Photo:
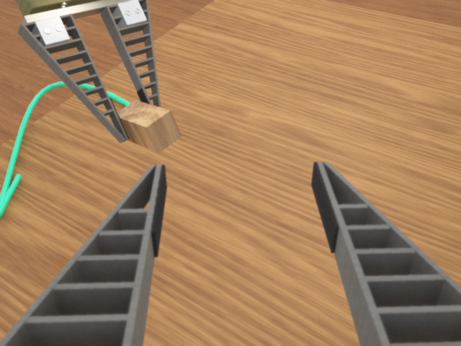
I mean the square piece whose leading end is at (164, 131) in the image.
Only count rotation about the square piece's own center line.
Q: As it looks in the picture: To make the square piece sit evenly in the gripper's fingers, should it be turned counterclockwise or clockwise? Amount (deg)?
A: Clockwise, 14°
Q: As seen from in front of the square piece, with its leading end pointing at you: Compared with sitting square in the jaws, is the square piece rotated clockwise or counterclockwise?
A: Counterclockwise
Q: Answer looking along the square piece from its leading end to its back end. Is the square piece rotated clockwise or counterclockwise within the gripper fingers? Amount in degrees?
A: Counterclockwise, 14°
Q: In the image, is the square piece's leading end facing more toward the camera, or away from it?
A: Toward
